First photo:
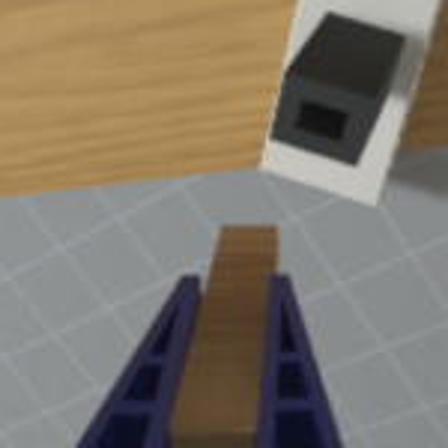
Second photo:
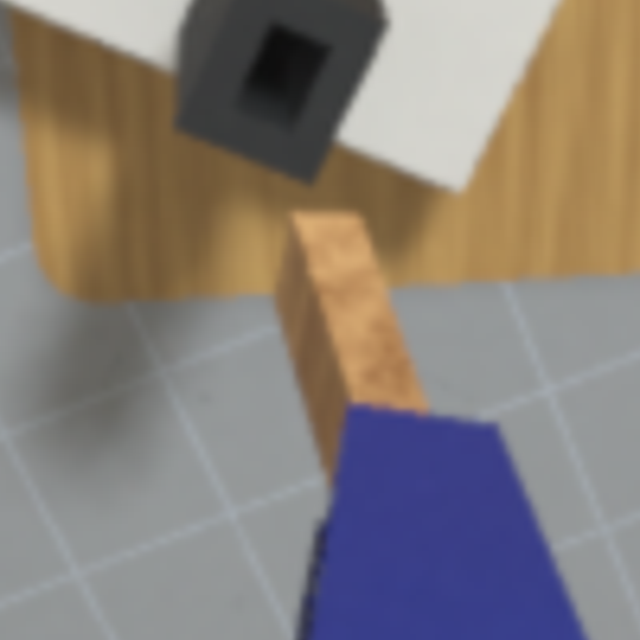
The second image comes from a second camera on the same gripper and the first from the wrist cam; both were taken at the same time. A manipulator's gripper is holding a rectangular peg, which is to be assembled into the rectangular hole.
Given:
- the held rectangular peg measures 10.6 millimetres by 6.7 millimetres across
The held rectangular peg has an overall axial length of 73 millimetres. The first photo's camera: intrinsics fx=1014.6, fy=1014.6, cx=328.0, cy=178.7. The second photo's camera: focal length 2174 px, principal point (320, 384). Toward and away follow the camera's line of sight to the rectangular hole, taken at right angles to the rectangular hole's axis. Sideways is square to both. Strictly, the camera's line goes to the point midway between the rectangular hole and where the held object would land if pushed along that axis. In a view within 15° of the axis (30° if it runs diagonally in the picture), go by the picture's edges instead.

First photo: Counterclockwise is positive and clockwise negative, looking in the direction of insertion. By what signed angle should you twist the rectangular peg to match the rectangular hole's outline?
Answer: -16°
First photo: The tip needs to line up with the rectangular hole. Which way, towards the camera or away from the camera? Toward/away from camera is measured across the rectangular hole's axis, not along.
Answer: Away
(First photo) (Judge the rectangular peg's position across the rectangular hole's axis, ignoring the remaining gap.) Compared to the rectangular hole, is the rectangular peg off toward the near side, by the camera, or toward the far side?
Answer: Toward the near side, 1 mm.
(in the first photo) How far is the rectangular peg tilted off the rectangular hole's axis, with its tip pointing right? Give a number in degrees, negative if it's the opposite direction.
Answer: -7
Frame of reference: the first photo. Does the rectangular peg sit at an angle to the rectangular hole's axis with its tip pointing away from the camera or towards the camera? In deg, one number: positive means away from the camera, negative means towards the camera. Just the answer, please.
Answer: 16
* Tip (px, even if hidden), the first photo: (250, 241)
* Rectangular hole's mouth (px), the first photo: (320, 120)
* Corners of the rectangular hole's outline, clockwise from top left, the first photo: (300, 97), (349, 113), (340, 142), (293, 127)
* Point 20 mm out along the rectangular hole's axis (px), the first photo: (300, 157)
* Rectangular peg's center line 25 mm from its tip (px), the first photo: (241, 294)
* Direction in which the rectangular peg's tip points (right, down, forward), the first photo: [-0.01, -0.29, 0.96]
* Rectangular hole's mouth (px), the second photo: (281, 77)
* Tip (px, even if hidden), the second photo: (314, 255)
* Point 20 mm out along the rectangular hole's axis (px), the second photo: (287, 128)
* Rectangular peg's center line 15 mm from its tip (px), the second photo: (345, 351)
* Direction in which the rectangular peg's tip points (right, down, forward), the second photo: [-0.19, -0.64, 0.75]
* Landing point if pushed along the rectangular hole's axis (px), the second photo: (291, 82)
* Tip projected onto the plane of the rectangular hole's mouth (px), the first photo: (322, 115)
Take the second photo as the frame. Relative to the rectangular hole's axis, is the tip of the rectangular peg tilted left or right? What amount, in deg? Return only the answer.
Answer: 6° left
